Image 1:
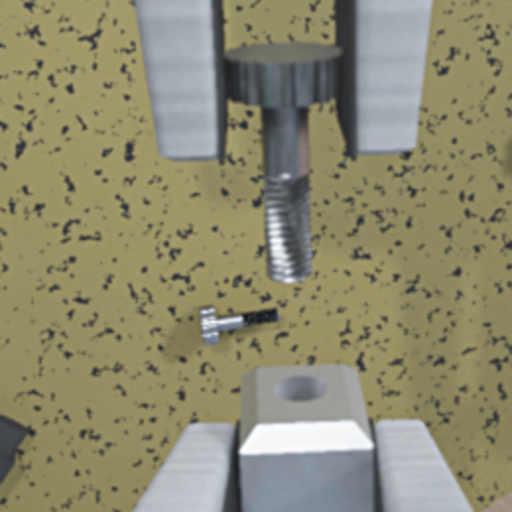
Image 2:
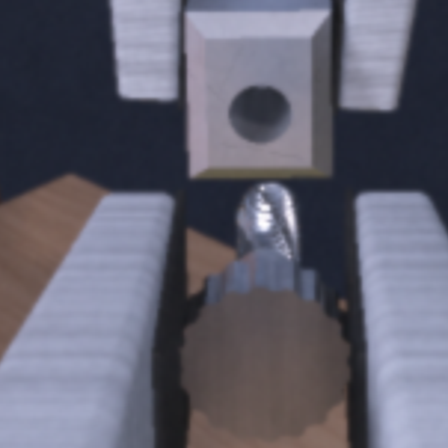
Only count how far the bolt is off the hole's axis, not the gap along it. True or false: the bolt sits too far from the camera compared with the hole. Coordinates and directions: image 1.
True
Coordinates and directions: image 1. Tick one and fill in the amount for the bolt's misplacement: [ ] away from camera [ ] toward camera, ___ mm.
Away from camera, 3.6 mm
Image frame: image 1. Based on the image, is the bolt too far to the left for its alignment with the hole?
Yes
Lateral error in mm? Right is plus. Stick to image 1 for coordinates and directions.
-1.0 mm
